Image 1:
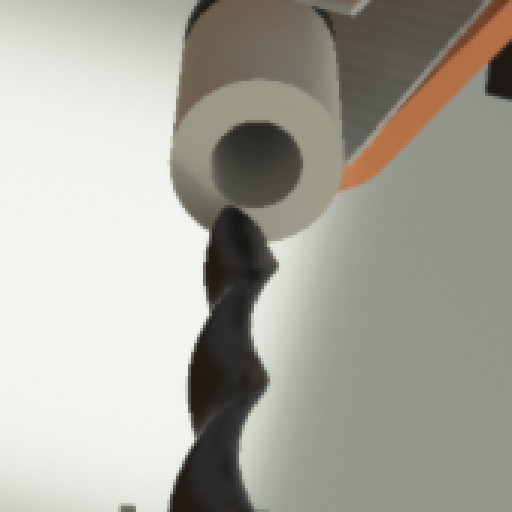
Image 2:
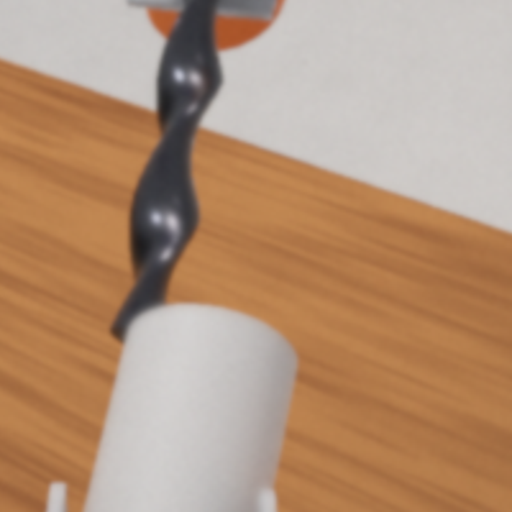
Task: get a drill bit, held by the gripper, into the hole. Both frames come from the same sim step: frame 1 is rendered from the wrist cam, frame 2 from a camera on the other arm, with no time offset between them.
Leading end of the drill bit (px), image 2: [141, 343]
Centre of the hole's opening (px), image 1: [256, 165]
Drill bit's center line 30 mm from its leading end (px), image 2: [198, 36]

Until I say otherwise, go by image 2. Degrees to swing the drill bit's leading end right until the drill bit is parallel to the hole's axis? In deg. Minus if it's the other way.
-2.8

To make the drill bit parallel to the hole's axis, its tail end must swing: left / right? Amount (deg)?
Right, 2.8 deg

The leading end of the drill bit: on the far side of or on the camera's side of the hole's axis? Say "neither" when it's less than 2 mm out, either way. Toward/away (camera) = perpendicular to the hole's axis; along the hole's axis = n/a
neither

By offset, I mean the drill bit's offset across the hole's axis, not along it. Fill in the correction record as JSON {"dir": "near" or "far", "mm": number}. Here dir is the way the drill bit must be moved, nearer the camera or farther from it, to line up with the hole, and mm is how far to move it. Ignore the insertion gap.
{"dir": "near", "mm": 1.4}
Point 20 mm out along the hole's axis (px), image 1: [252, 309]
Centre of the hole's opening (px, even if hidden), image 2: [211, 352]
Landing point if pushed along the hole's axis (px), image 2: [141, 345]
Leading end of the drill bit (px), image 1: [244, 233]
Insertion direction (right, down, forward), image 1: [0.08, -0.68, 0.73]

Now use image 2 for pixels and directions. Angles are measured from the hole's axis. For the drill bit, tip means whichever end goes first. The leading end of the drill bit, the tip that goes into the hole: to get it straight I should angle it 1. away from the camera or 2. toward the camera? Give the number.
1
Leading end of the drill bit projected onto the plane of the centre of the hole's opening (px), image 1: [244, 232]
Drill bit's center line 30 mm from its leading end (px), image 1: [215, 497]
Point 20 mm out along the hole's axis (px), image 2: [260, 131]

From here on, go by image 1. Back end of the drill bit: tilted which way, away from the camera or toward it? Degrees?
Away from the camera, 3.2°

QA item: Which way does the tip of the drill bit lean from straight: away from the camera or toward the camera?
The tip leans 3.2° toward the camera.
